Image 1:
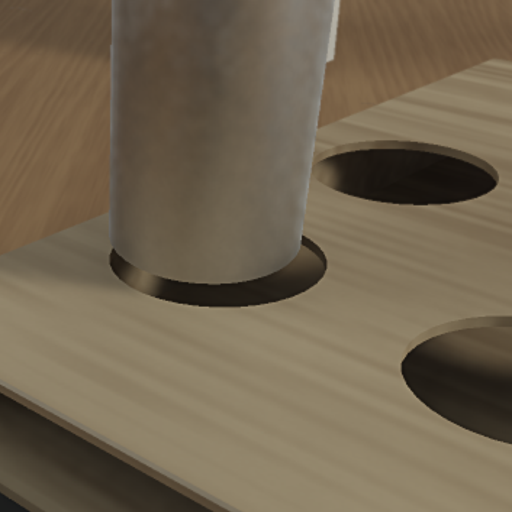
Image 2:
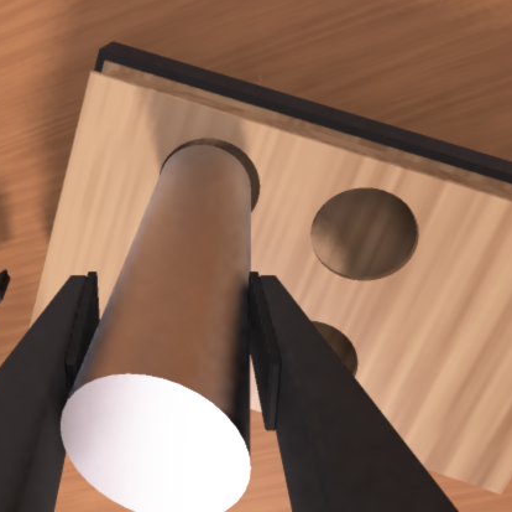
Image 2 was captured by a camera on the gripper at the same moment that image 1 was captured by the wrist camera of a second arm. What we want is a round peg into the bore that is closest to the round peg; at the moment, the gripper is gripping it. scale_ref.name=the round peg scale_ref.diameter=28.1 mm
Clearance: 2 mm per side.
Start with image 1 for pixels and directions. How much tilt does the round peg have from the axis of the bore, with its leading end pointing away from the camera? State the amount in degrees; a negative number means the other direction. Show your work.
Leading end at (204, 234)
30 mm back along its center line: (220, 27)
If it were straight, that would be at (213, 21)
The difference has a component of 4.8 px toward the camera
At about 1.84 px/mm, that's 4.8 / 1.84 = 2.6 mm
Its back end leans asin(2.6 / 30) = 5° that way, so its leading end points away from the camera
Final answer: +5
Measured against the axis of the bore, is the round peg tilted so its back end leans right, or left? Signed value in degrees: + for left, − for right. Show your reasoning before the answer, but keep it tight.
Leading end at (204, 234)
30 mm back along its center line: (220, 27)
If it were straight, that would be at (213, 21)
The difference has a component of 7.0 px right
At about 7.71 px/mm, that's 7.0 / 7.71 = 0.9 mm
Its back end leans asin(0.9 / 30) = 2° that way, so its leading end points left
Final answer: -2
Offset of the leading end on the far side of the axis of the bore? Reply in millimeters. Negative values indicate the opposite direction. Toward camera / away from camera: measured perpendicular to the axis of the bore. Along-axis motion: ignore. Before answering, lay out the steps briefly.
Image 1: leading end at (204, 234), bore at (217, 258)
Image 2: leading end at (204, 186), bore at (208, 186)
Let g be the gap along the axis, d the offset away from image 1's camera, and s the offset to the right in image 1
s ≈ -2.0 mm
In image 1 it looks 3.4 mm out along the axis: 0.91 g + 0.41 d = 3.4
In image 2 it looks -1.2 mm across the axis (right is positive): 0.9 d + 0.43 s = -1.2
Solving: g = 3.9 mm, d = -0.4 mm
Final answer: -0.4
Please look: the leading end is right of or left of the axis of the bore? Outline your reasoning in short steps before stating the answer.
Leading end at (204, 234), bore at (217, 258)
Gap along the axis ≈ 3.9 mm
Pushed straight in, it lands at (203, 258)
Its miss has a component of 13.8 px left
Scale that way ≈ 6.75 px/mm
Offset = 13.8 / 6.75 = 2.0 mm
Final answer: Left
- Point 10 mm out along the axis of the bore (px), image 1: (220, 194)
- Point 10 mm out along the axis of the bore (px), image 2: (207, 202)
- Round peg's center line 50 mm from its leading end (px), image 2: (176, 325)
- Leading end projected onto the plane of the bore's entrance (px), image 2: (204, 180)
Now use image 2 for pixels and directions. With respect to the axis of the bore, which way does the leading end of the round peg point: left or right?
Right
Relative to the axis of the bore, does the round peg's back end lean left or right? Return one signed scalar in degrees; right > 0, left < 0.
-4
